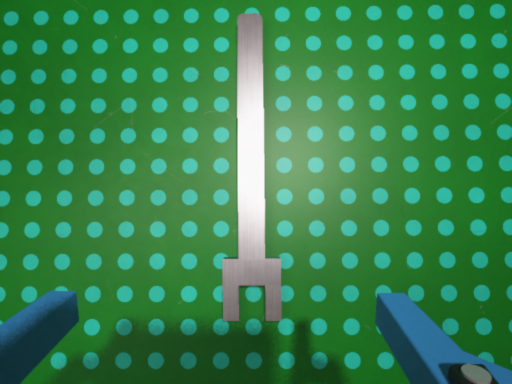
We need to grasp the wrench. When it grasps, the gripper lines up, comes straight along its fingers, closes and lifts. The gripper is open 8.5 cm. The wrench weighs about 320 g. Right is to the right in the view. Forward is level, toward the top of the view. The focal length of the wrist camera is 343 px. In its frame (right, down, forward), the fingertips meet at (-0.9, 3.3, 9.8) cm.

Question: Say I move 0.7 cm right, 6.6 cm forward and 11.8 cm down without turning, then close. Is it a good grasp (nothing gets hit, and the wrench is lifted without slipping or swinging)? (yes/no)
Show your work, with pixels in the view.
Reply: Open fingertips: (189, 154) and (322, 154)
Their height above the table: 1.8 cm
Way in: clear.
Between the pads: nothing. They close 0.7 cm short of it.
Answer: no

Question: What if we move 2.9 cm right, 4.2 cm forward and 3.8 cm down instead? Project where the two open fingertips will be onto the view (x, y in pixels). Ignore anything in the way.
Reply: (203, 177) and (415, 177)
